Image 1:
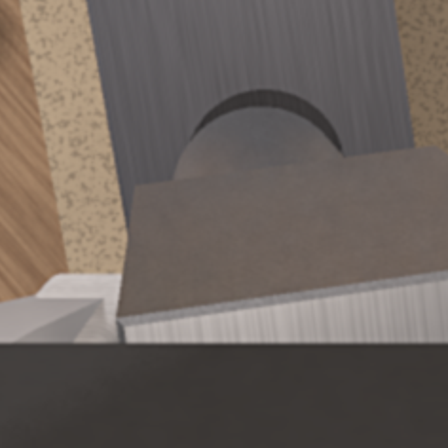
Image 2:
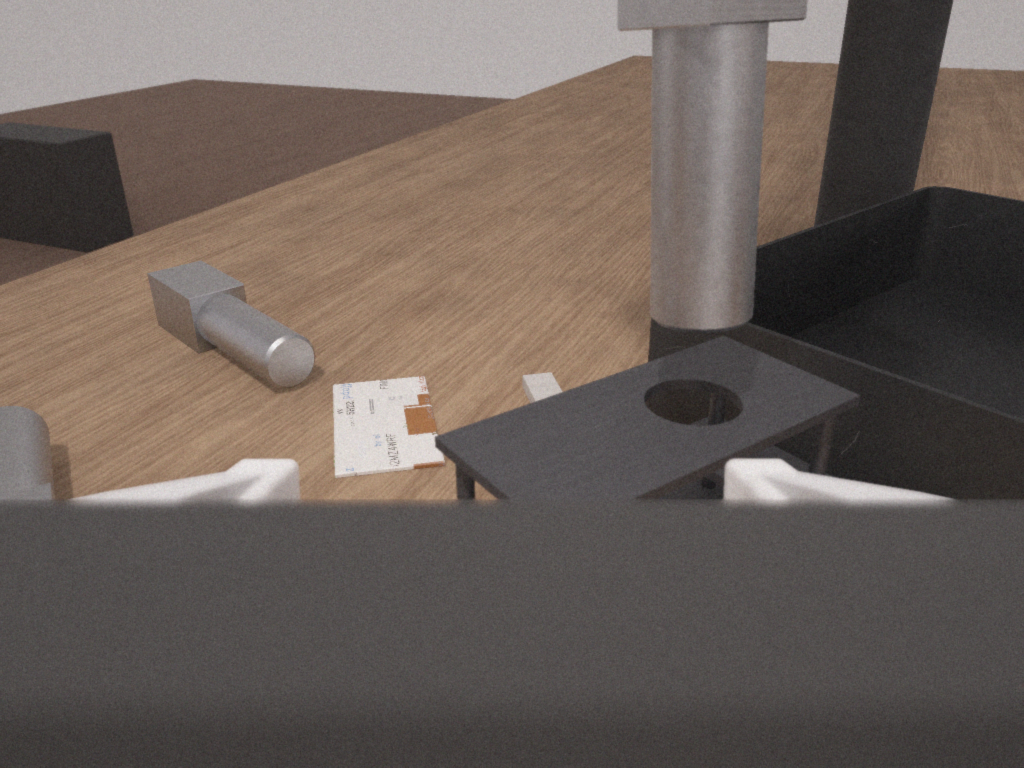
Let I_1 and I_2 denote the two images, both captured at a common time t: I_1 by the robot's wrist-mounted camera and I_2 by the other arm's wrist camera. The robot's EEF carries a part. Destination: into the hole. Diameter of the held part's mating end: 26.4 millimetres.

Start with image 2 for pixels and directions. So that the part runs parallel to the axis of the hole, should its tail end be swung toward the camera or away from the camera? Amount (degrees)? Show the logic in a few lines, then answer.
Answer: If it were straight, the part would be seen about 68° from end-on
It's seen about 72° from end-on
Its tail end leans 72 - 68 = 4° away from the camera, so its tip points toward the camera
Final answer: Toward, 4 degrees
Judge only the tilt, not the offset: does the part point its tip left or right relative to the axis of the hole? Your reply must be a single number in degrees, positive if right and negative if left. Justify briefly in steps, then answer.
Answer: Tip at (700, 318)
50 mm back along its center line: (706, 121)
If it were straight, that would be at (720, 123)
The difference has a component of 14.0 px left
At about 4.28 px/mm, that's 14.0 / 4.28 = 3.3 mm
Its tail end leans asin(3.3 / 50) = 4° that way, so its tip points right
Final answer: +4
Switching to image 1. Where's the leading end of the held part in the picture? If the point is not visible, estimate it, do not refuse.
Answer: (259, 192)
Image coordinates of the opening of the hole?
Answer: (265, 168)
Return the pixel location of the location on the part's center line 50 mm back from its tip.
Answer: (287, 264)
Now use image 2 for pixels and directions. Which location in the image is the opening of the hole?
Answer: (693, 401)
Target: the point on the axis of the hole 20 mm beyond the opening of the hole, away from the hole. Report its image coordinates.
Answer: (699, 335)
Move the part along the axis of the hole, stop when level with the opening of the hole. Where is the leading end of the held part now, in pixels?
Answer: (692, 401)
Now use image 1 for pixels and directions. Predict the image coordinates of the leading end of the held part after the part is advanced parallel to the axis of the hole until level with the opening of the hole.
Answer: (265, 167)
